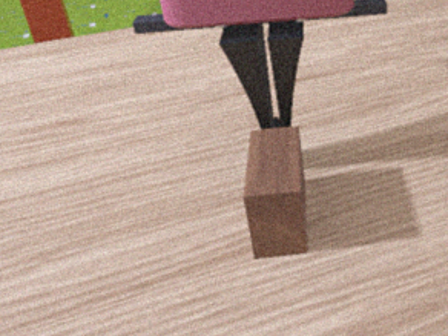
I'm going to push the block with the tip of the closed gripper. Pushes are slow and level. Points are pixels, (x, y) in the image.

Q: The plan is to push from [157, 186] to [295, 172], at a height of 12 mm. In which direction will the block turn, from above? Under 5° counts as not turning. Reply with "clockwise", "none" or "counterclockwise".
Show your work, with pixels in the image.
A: In the image, it goes mostly right.
The center of mass is at [277, 188]. Projected to the push's height, it's at [279, 197].
The push's line passes above the center of mass.
Pushing right, above the center of mass, turns it clockwise.
Answer: clockwise
